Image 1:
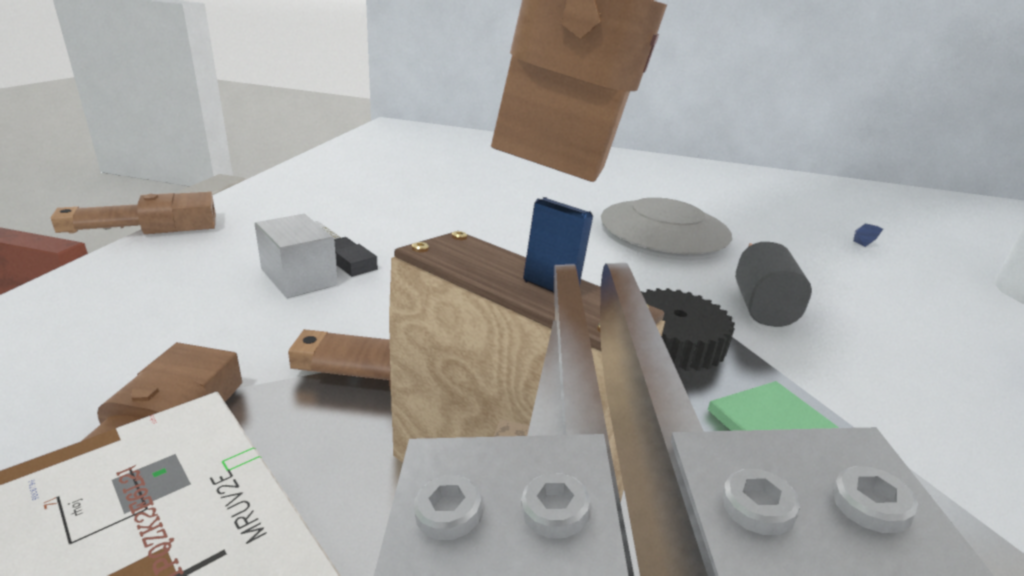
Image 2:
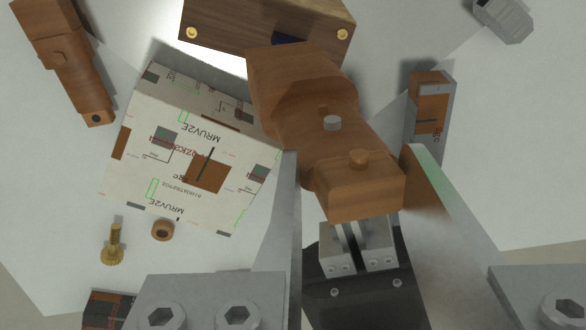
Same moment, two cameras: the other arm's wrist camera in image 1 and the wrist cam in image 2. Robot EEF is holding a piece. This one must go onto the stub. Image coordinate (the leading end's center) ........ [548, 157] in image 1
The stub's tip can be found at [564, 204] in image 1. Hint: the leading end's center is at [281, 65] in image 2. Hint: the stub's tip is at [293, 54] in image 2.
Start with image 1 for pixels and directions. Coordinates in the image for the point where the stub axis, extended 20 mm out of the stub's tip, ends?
[577, 127]
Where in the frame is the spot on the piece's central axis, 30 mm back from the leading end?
[584, 33]
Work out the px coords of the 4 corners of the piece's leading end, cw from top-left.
[488, 147], [508, 134], [604, 167], [594, 183]
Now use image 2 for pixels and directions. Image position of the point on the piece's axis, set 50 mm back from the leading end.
[319, 125]
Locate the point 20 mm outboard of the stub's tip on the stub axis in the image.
[299, 69]
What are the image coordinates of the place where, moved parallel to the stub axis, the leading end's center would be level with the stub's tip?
[279, 57]
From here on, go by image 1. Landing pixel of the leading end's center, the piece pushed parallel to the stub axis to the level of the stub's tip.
[542, 201]
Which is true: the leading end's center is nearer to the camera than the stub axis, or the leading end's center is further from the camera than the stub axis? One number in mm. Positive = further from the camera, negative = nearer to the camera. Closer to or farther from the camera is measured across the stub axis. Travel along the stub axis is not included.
0
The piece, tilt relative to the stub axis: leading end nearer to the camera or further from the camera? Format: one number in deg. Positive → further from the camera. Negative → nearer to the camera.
5
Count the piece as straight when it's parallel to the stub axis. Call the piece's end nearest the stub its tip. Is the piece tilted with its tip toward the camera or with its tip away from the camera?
It's tilted 5° with its tip away from the camera.
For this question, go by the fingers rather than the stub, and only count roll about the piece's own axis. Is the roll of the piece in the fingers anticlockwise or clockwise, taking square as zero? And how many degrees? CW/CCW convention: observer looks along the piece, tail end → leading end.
clockwise, 1°
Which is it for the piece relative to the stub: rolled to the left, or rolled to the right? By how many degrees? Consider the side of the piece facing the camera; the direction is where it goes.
right, 21°
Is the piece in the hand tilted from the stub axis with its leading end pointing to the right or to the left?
left
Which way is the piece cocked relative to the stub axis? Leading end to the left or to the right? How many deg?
left, 7°
